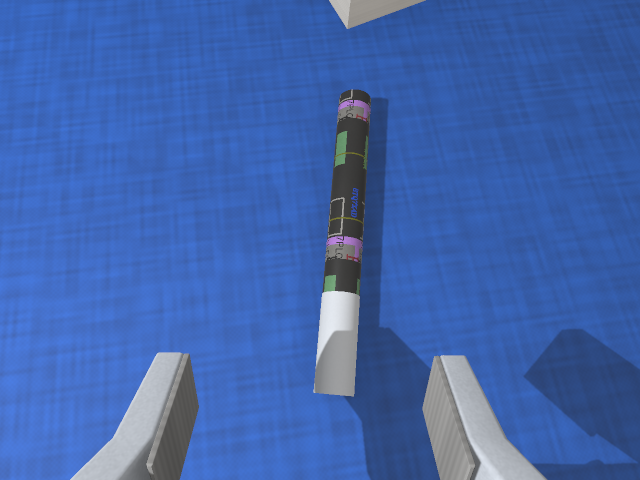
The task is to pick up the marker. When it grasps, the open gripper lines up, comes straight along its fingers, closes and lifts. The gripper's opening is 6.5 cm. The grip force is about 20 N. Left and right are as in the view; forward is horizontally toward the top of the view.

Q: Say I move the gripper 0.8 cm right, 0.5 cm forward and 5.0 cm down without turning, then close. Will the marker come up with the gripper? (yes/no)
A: yes
